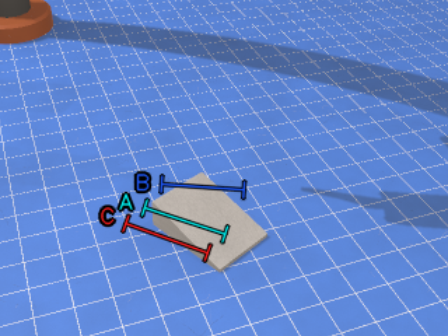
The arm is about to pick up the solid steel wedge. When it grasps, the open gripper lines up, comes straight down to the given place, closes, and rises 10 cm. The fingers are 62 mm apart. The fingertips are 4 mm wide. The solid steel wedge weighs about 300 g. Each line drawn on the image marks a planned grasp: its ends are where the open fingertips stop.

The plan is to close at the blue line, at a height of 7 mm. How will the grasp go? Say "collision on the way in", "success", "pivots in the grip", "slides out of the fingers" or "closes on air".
slides out of the fingers
